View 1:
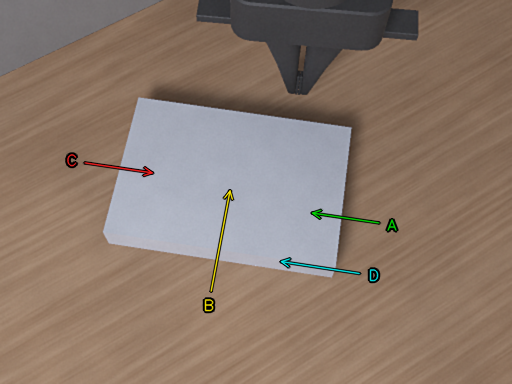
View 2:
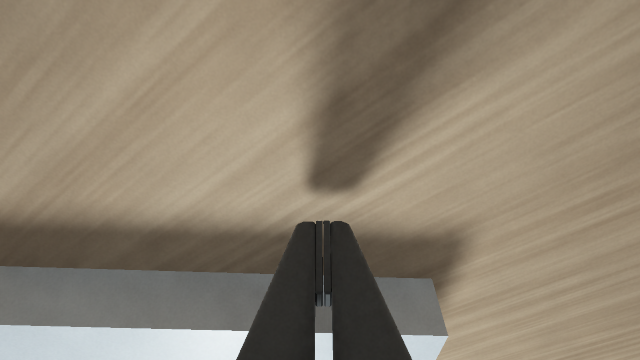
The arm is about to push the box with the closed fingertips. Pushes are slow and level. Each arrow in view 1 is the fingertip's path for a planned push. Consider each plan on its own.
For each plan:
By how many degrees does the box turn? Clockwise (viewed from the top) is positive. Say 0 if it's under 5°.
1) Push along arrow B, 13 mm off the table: 0
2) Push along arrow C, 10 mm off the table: 0
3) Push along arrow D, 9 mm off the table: 16
